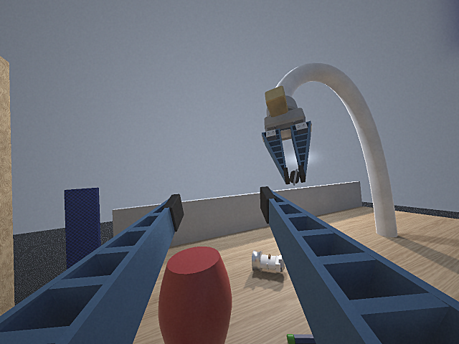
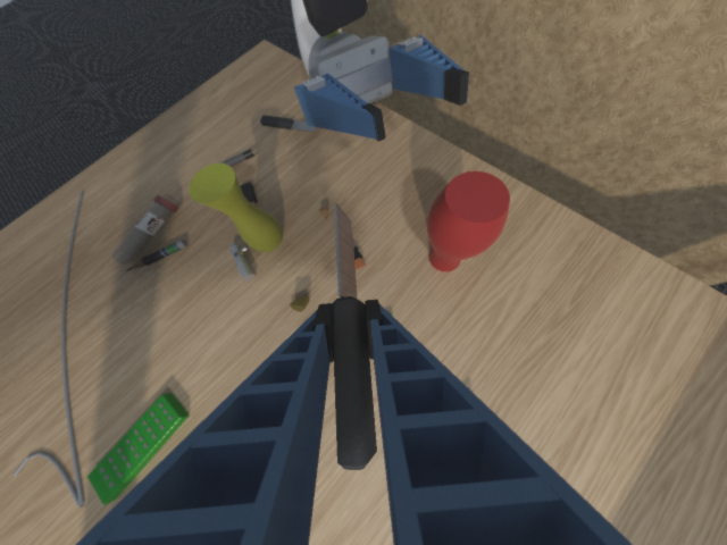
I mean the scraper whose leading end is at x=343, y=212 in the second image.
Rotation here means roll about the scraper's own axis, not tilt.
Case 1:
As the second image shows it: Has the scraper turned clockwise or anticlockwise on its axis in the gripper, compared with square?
anticlockwise
